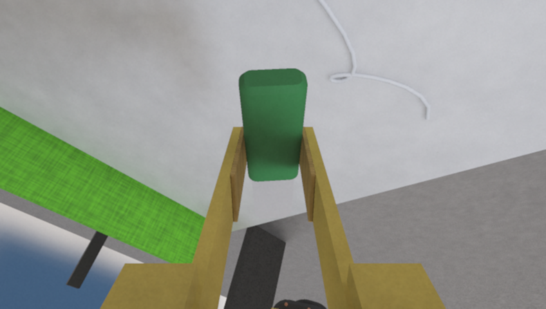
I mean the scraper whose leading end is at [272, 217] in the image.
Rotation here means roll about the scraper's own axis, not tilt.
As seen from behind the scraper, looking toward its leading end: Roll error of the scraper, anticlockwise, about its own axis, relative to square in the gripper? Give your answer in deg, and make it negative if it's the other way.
4
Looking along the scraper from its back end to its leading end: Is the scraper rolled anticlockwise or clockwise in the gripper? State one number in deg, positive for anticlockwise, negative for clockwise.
4
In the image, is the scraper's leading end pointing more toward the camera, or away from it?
away
